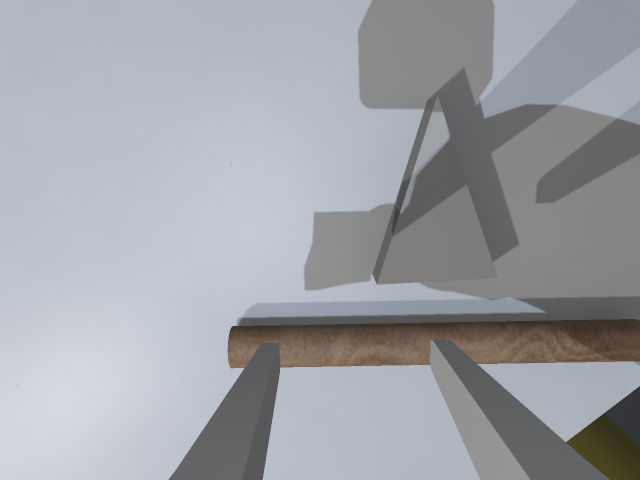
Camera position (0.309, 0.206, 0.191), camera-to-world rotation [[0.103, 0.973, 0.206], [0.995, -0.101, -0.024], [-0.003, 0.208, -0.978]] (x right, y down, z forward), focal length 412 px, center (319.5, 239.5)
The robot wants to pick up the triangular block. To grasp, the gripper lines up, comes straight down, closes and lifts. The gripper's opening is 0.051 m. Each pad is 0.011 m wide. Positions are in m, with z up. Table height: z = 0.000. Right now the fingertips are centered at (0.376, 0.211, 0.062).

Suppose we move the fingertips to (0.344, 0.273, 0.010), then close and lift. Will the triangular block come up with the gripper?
No.

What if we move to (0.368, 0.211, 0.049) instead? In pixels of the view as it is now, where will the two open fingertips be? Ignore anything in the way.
(280, 316) and (419, 313)

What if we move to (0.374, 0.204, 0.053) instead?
(262, 338) and (403, 335)
